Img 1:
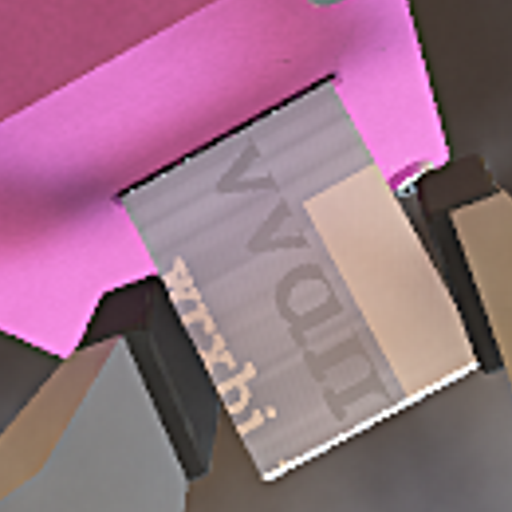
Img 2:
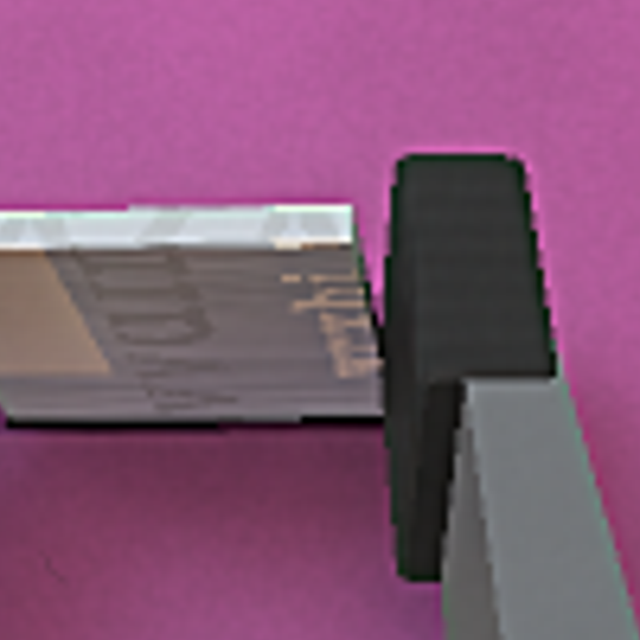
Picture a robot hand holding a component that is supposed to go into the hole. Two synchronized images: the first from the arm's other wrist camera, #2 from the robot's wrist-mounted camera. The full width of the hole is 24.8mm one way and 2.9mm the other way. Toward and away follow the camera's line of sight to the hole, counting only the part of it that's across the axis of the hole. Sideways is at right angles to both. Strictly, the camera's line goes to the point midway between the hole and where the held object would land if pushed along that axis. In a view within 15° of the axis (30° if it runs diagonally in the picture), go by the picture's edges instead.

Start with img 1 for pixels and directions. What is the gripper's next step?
It's lined up and straight, so slide it straight in.
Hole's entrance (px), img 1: (227, 139)
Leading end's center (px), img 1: (226, 141)
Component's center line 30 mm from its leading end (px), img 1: (365, 402)
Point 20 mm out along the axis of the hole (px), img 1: (318, 310)
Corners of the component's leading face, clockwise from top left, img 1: (119, 196), (329, 79), (332, 85), (125, 201)
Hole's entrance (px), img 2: (197, 402)
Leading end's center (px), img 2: (200, 403)
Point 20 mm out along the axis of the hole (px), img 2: (149, 300)
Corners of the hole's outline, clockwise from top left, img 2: (5, 382), (396, 377), (397, 423), (2, 426)
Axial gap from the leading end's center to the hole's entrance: 0.2 mm
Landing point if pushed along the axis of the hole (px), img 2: (200, 403)
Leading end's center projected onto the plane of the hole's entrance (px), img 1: (225, 139)
